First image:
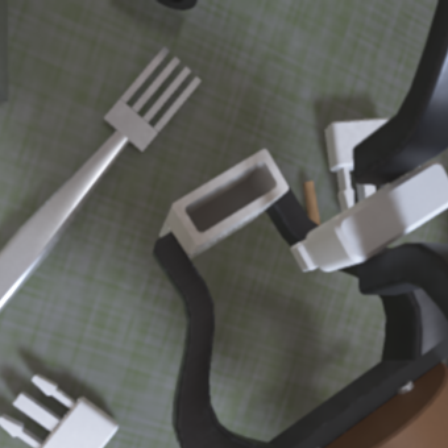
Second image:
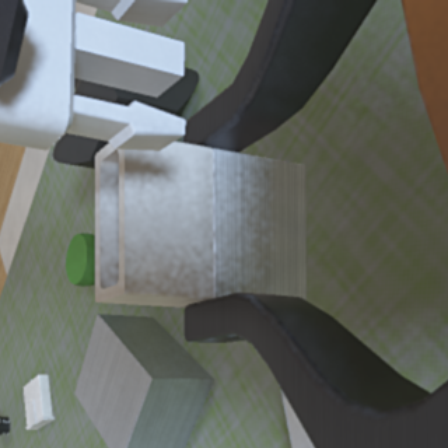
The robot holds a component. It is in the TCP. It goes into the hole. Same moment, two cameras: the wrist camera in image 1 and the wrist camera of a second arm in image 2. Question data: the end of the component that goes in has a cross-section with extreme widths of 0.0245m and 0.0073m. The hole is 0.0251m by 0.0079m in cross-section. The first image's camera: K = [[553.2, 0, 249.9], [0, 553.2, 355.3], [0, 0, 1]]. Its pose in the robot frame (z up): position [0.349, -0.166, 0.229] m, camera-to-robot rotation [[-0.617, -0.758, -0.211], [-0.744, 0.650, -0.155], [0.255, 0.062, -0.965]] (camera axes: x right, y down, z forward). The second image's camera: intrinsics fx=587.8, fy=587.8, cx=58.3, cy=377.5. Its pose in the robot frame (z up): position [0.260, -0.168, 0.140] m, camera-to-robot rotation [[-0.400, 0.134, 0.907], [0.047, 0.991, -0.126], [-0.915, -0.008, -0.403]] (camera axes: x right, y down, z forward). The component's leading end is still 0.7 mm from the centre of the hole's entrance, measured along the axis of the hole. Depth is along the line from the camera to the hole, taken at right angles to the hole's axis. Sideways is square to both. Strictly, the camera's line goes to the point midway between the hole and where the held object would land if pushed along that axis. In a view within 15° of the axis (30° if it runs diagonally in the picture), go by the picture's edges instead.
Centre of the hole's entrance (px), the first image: (232, 196)
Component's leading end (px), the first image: (329, 239)
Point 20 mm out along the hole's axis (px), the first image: (250, 175)
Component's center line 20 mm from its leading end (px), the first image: (362, 225)
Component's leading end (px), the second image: (172, 71)
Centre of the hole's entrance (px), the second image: (109, 220)
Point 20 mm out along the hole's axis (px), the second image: (7, 209)
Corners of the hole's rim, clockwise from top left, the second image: (99, 162), (118, 147), (119, 283), (100, 290)
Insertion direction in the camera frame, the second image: [0.93, 0.00, 0.37]
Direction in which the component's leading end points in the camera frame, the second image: [0.92, 0.02, 0.38]
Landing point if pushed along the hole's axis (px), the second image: (177, 72)
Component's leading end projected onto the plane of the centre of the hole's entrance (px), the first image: (328, 240)

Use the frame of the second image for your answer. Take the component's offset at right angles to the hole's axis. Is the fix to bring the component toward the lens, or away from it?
Away from the lens, 14.1 mm.

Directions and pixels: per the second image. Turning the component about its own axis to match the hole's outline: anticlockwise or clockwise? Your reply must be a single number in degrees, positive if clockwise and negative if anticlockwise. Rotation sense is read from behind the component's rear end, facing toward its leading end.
-1

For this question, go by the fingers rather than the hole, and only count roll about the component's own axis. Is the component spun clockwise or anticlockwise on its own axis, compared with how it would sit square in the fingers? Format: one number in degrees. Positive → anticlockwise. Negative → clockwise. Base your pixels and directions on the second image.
30

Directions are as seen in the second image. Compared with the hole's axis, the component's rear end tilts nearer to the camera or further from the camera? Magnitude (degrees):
0°

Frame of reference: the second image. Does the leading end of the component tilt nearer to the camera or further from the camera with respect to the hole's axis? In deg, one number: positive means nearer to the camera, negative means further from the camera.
0

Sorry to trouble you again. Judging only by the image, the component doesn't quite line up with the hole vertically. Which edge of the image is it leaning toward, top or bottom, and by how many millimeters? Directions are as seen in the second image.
Top, 24.8 mm

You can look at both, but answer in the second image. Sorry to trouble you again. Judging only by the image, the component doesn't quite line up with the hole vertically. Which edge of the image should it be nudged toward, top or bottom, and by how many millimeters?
Bottom, 24.8 mm

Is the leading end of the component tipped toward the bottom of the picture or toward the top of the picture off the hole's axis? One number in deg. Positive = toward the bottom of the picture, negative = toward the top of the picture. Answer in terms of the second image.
1
